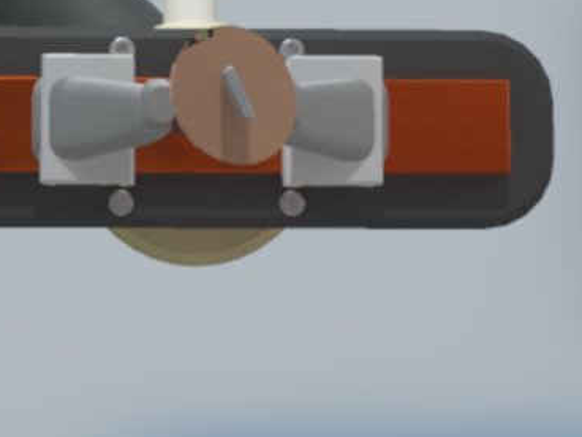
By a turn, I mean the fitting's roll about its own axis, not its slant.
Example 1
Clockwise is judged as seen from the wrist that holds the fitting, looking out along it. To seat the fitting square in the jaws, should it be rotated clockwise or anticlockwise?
anticlockwise
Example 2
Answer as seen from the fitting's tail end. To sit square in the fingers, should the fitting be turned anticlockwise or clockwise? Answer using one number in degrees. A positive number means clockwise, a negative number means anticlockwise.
-25.4
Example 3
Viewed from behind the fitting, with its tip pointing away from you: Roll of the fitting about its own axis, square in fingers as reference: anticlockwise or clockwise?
clockwise
